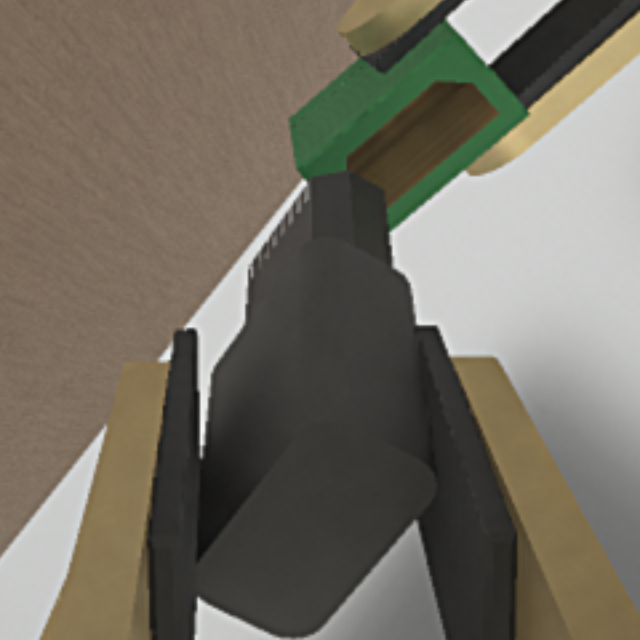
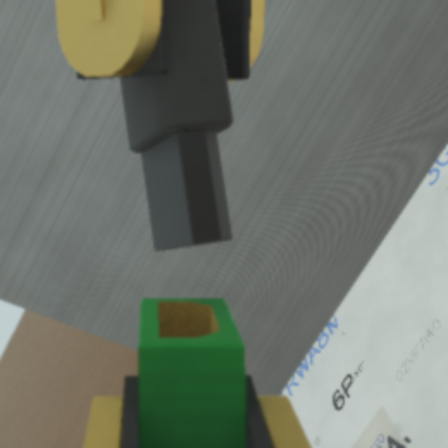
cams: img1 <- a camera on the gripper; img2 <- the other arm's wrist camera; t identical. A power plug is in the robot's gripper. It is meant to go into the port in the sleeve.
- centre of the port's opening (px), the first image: (413, 143)
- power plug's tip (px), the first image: (308, 236)
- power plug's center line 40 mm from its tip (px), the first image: (310, 511)
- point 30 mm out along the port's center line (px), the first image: (460, 234)
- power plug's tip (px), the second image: (194, 245)
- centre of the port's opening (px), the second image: (186, 317)
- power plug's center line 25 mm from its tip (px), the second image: (172, 93)
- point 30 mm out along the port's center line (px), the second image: (185, 103)
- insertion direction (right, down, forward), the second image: [0.01, 1.00, 0.07]
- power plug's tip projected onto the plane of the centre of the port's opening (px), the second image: (194, 293)
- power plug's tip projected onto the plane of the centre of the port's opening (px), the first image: (305, 212)
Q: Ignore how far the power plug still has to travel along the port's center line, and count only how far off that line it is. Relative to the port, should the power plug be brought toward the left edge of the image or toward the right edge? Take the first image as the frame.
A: It should be brought toward the right edge.
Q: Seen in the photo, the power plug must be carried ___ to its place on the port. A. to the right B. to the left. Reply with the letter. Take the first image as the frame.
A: A
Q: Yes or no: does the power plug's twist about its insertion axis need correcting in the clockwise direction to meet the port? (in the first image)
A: Yes
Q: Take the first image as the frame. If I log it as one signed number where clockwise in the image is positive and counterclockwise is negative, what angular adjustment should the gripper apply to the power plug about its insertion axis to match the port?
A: 18°
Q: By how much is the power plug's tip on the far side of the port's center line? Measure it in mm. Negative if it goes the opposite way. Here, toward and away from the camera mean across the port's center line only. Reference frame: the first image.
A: +4.2
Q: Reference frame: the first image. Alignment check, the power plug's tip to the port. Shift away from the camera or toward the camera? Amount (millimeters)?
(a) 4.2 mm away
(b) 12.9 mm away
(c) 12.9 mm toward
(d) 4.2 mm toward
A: d
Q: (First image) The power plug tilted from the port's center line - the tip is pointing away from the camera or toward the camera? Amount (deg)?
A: toward, 11 degrees
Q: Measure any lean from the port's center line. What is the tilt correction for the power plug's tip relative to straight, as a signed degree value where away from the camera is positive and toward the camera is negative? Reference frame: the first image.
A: +11°
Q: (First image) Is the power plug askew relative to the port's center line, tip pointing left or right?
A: right
